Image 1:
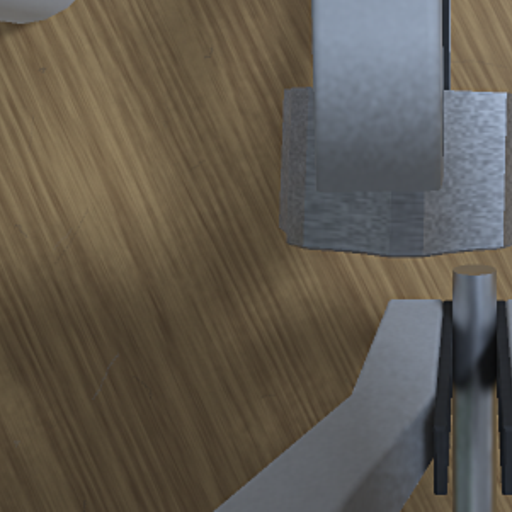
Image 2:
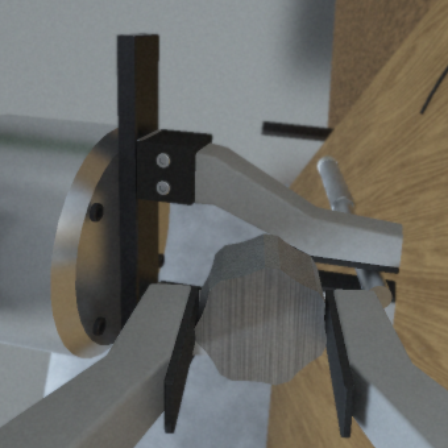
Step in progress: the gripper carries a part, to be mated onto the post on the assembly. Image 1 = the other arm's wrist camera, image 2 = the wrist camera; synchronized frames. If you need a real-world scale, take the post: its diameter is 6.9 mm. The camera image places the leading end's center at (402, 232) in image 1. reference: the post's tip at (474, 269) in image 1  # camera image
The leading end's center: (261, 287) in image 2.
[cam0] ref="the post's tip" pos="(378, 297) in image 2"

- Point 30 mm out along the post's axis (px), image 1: (474, 80)
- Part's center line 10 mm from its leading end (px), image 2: (262, 312)
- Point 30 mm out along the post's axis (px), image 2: (408, 374)
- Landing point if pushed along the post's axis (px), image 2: (262, 264)
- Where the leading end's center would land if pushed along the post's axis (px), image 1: (402, 338)
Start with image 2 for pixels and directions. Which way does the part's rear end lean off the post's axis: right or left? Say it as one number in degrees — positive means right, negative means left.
1
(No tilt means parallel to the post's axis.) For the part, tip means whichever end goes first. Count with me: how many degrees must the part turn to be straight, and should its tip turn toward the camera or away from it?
2 degrees, away from the camera.
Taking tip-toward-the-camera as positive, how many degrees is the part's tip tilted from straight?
2 degrees
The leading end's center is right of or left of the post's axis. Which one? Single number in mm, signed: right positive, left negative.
-27.9
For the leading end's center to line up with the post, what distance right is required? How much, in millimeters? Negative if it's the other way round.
27.9
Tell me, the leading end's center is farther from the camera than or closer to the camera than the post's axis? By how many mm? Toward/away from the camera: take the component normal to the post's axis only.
15.6 mm closer
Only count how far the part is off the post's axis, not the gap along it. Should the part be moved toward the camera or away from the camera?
away from the camera
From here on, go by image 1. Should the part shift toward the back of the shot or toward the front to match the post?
Toward the back
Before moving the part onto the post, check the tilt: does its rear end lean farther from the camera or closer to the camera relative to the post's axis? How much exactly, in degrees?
1 deg farther
